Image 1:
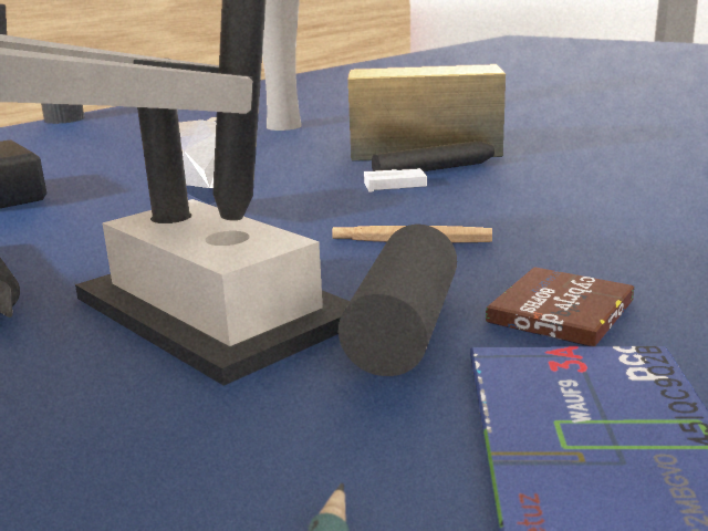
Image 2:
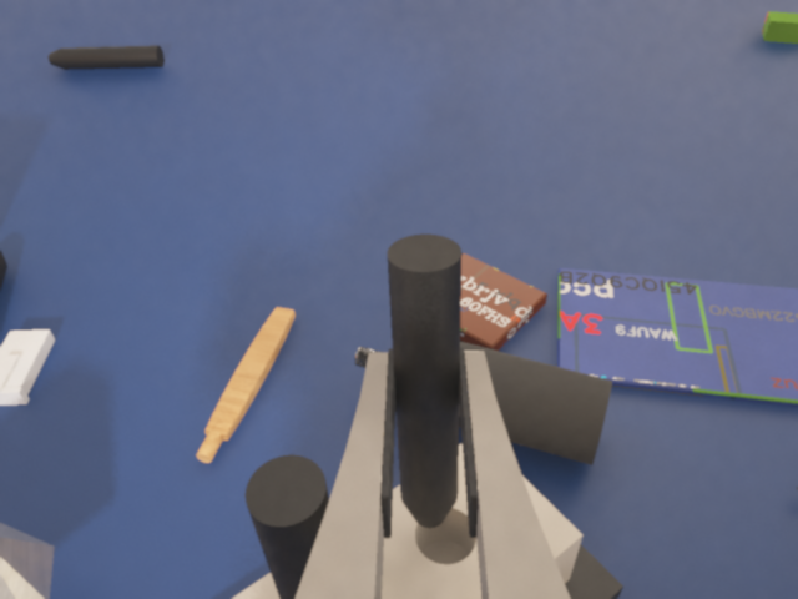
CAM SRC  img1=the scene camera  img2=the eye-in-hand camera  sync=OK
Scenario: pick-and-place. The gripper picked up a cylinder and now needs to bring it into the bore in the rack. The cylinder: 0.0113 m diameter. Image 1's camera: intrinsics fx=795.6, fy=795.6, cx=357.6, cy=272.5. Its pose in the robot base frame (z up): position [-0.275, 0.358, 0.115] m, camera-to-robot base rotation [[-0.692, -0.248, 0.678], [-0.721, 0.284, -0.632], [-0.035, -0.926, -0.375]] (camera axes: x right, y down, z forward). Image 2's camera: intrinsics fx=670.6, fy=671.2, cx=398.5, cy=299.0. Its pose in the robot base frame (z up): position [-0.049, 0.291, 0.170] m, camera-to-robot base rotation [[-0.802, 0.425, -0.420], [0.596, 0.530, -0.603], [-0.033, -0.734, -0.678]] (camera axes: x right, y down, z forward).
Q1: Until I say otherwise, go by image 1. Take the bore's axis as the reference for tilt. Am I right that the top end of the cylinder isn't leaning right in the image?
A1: No
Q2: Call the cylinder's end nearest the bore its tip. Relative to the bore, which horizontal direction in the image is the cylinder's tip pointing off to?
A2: Left
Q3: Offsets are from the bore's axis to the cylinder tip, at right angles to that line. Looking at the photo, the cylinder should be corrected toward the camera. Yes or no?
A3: Yes
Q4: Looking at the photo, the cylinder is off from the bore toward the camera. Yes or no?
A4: No
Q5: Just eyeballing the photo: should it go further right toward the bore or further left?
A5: It should go further left.
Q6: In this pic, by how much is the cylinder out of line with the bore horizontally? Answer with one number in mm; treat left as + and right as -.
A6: -1.8 mm
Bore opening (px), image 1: (227, 238)
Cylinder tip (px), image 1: (231, 217)
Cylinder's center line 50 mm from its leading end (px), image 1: (242, 35)
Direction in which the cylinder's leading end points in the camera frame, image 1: [-0.11, 0.93, 0.35]
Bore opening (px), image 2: (445, 534)
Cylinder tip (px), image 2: (429, 515)
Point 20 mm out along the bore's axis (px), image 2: (447, 481)
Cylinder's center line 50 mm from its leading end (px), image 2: (425, 313)
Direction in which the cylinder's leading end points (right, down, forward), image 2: [0.04, 0.83, 0.56]
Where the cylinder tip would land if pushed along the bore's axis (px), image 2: (429, 527)
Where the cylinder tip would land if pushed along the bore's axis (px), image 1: (233, 234)
